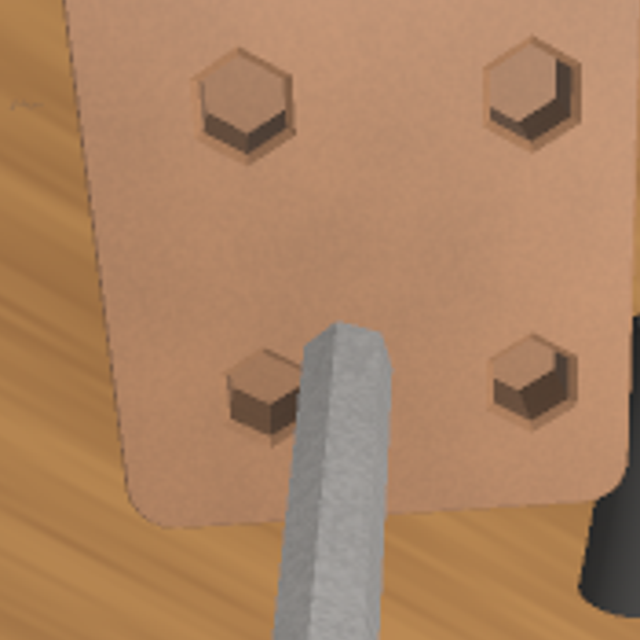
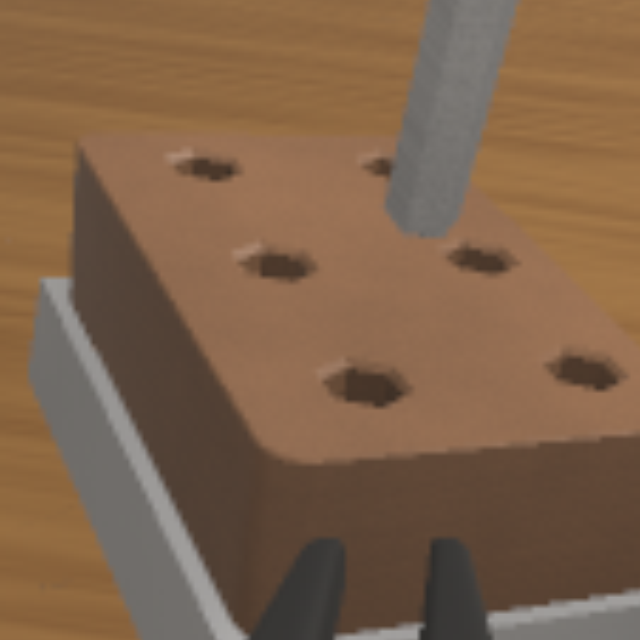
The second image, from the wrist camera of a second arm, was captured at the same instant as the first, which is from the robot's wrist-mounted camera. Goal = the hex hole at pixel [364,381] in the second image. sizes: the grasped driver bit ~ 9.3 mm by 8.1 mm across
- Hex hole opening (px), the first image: [266, 398]
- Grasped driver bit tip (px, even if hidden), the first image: [348, 353]
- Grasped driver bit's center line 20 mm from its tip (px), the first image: [338, 488]
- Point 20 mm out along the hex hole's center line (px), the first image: [267, 468]
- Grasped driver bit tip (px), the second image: [420, 216]
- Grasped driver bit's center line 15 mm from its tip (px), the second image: [444, 121]
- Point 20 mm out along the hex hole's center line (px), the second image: [389, 228]
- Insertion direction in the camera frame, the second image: [-0.20, 0.83, 0.52]
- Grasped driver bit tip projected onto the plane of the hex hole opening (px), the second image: [400, 335]
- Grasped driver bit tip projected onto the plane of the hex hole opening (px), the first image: [342, 303]

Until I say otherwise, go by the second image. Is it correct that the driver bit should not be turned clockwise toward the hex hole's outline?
No

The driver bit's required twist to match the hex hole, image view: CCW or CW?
CW

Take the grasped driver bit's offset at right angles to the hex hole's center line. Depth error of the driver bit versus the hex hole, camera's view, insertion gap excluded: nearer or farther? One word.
farther

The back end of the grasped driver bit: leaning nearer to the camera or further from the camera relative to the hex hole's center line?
Nearer

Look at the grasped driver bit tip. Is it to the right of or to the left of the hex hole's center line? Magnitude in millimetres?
Right, 3 mm

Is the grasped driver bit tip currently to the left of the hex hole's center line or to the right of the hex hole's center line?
Right

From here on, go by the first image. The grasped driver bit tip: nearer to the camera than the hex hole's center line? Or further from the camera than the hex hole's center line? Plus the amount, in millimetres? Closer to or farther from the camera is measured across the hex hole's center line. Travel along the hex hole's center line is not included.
Nearer, 11 mm

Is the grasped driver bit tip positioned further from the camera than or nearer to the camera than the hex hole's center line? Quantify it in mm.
Nearer, 11 mm
